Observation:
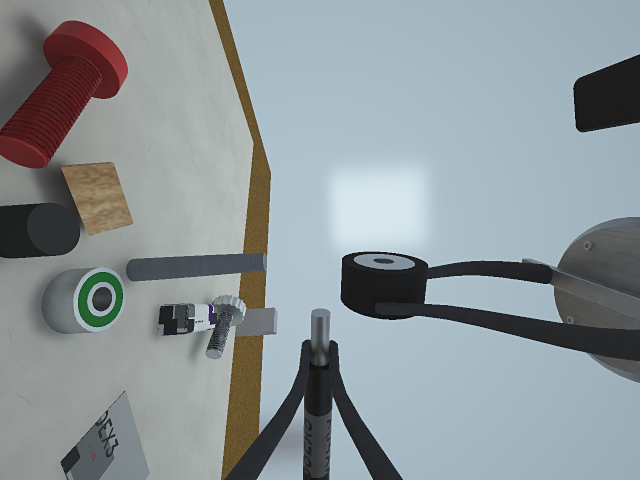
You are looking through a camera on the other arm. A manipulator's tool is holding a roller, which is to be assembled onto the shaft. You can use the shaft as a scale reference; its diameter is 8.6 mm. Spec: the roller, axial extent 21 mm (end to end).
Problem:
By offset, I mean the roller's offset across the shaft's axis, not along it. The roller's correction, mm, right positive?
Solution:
-27.5 mm
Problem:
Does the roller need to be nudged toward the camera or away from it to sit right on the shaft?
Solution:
Toward it
